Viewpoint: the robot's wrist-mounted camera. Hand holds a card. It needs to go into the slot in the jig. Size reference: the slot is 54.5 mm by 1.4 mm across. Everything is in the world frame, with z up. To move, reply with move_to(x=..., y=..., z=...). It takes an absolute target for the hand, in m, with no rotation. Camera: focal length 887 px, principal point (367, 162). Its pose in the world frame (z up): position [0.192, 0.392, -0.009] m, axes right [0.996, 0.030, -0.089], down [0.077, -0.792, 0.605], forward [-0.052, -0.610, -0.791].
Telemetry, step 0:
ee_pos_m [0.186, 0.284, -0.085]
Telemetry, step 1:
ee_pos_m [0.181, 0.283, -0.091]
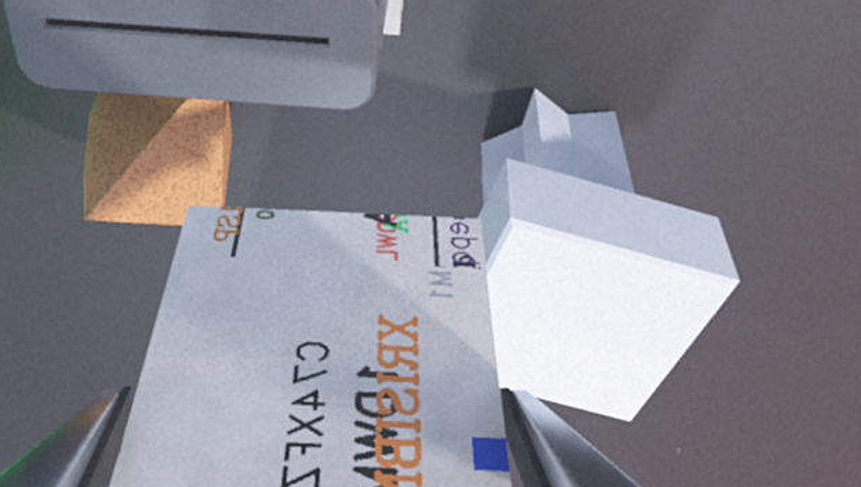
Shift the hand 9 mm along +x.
move_to(x=0.190, y=0.283, z=-0.091)
